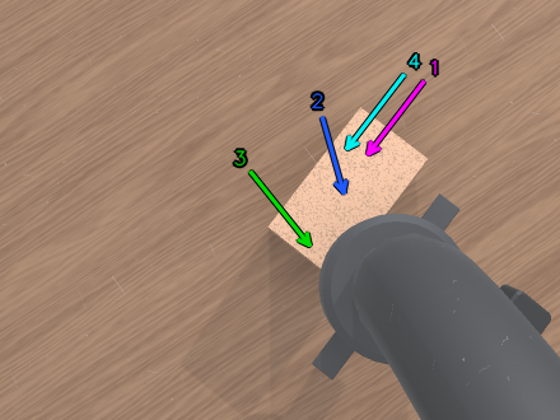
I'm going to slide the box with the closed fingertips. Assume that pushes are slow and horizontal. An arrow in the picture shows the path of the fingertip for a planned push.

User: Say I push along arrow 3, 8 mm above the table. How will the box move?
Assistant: It slides, and turns counterclockwise by about 25° (seen from above).
